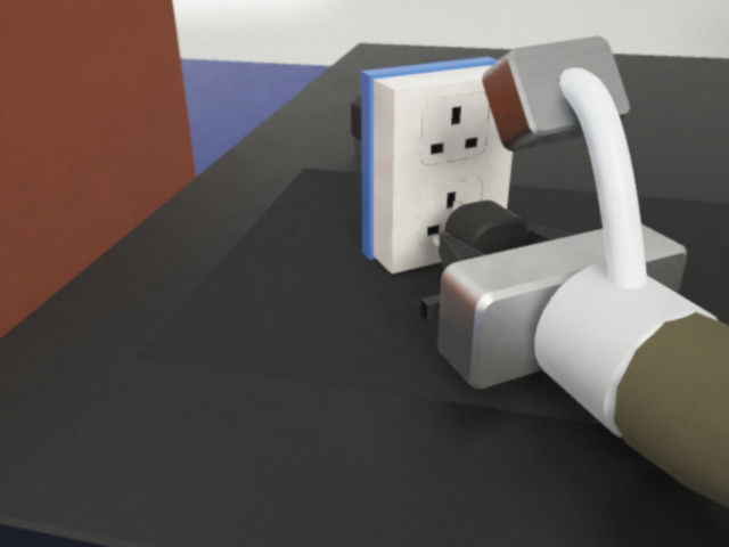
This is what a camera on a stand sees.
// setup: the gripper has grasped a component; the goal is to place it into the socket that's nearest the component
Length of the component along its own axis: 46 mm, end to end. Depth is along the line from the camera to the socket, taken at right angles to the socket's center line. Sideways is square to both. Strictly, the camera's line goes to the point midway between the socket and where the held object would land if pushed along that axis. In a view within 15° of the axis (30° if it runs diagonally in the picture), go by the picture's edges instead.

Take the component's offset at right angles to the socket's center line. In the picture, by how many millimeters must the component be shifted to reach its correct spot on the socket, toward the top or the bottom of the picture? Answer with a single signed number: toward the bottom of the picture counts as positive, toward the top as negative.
-1.6 mm

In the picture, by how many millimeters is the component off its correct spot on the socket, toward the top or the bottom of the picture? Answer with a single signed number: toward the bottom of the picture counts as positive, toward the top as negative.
+1.6 mm

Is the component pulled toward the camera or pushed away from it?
pulled

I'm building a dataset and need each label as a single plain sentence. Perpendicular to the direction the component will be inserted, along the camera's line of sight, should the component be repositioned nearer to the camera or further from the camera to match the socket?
It should be repositioned further from the camera.

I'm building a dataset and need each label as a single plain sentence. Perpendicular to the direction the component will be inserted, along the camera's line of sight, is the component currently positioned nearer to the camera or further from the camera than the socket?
It is positioned nearer to the camera.
